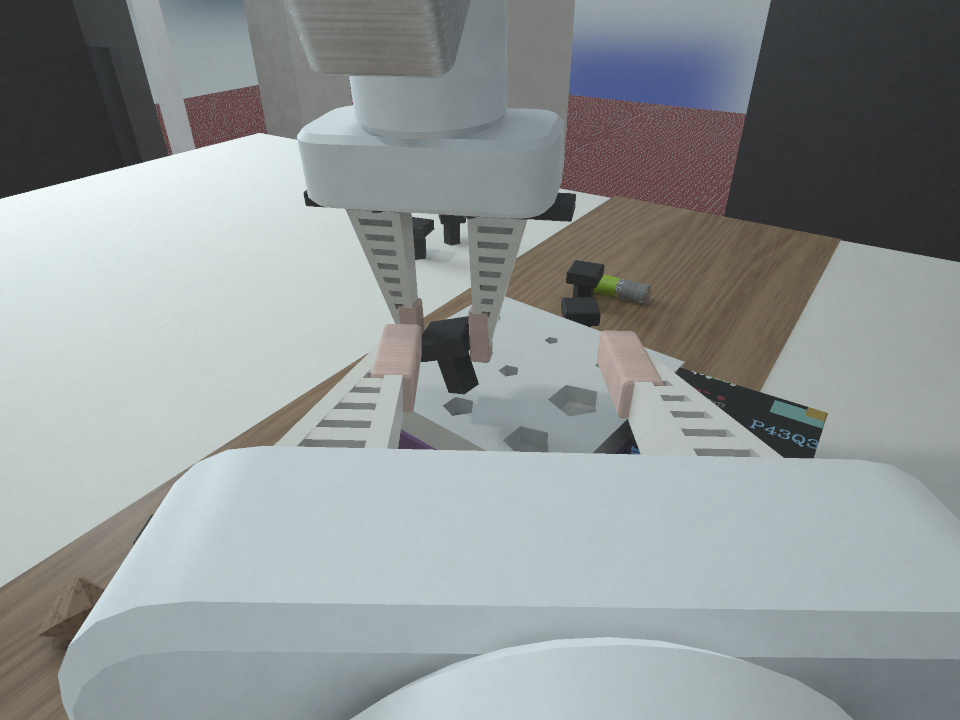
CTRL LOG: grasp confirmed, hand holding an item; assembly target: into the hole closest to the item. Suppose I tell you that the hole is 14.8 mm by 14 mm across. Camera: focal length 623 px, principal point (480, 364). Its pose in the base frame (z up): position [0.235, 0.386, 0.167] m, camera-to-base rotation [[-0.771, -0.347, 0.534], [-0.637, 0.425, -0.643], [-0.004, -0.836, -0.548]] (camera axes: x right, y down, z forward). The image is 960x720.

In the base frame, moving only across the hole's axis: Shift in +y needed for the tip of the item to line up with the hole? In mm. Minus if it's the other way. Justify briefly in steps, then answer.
Move right ≈ -2.3 mm, along [-0.74, -0.67, 0.00]
Move away from the camera ≈ 2.4 mm, along [0.67, -0.74, 0.00]
y: -2.3 × -0.67 + 2.4 × -0.74 = -0.2 mm
Answer: -0.2

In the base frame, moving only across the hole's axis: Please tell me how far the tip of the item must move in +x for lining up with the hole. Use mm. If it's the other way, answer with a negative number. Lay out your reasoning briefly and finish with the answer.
Move right ≈ -2.3 mm, along [-0.74, -0.67, 0.00]
Move away from the camera ≈ 2.4 mm, along [0.67, -0.74, 0.00]
x: -2.3 × -0.74 + 2.4 × 0.67 = 3.3 mm
Answer: 3.3

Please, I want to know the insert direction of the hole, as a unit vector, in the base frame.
[0.00, 0.00, -1.00]

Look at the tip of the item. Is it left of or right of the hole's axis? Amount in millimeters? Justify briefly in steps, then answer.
Bottom at (463, 386), hole at (459, 406)
Gap along the axis ≈ 13.1 mm
Pushed straight in, it lands at (464, 409)
Its miss has a component of 4.9 px right
Scale that way ≈ 2.16 px/mm
Offset = 4.9 / 2.16 = 2.3 mm
Answer: right, 2.3 mm

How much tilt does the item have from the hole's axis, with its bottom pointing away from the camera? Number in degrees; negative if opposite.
-5

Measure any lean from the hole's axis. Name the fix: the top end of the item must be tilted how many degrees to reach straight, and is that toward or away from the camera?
5 degrees toward the camera

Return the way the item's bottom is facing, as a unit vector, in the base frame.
[-0.25, -0.12, -0.96]

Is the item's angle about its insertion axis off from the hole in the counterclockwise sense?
Yes.

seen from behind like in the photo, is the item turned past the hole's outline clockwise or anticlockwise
anticlockwise

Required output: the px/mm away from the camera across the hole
1.3

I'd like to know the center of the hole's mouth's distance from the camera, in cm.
29.0 cm

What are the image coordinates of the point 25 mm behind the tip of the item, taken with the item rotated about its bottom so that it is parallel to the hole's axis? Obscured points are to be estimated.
(462, 338)

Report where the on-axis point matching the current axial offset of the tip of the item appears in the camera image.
(458, 383)
